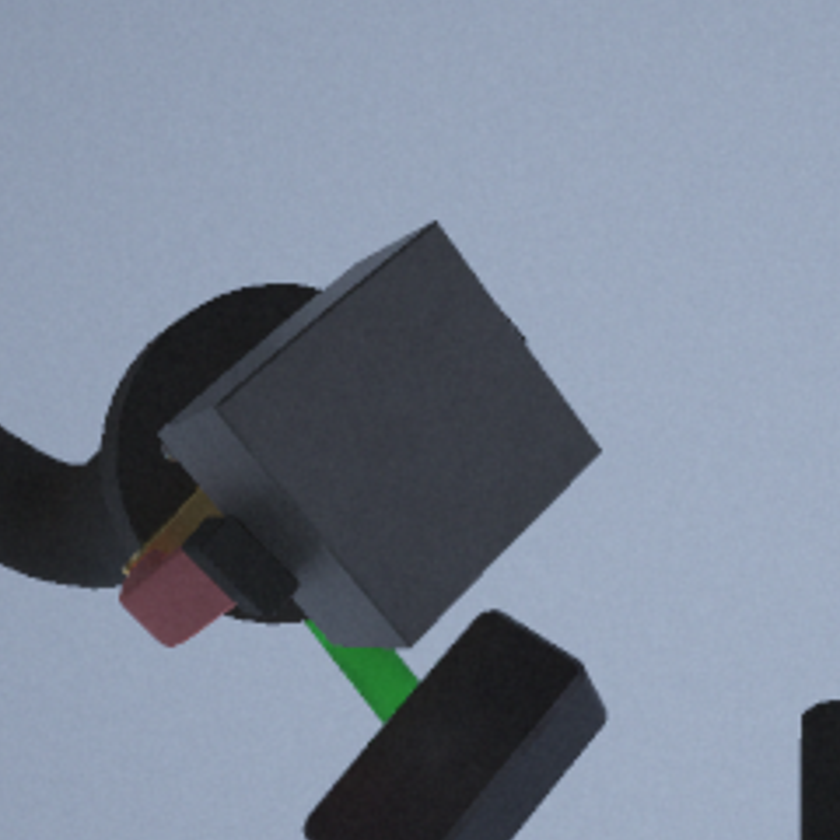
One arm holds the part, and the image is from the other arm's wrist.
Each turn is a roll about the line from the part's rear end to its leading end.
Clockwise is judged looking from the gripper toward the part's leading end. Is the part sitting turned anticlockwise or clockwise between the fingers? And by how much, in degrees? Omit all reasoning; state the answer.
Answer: anticlockwise, 5°
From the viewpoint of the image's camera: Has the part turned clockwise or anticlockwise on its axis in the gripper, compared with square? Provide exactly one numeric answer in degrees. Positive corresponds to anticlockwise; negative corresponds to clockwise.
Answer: -5
